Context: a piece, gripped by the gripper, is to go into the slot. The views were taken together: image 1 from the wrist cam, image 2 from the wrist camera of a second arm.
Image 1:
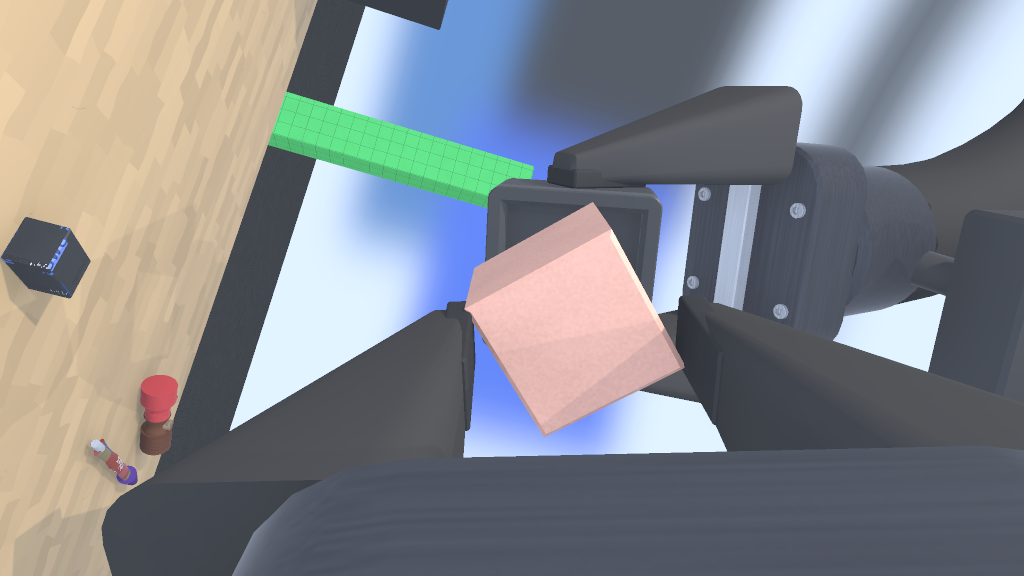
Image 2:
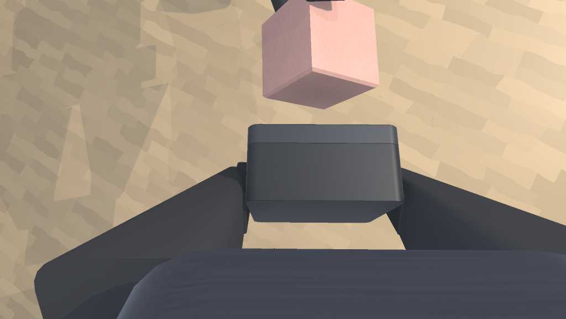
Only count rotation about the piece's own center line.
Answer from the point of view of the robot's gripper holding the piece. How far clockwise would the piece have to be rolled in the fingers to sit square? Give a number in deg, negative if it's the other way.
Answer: 28
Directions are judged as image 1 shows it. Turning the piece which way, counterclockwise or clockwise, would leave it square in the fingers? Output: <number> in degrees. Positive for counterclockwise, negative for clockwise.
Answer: -28
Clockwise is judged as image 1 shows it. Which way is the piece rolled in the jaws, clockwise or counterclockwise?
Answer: counterclockwise
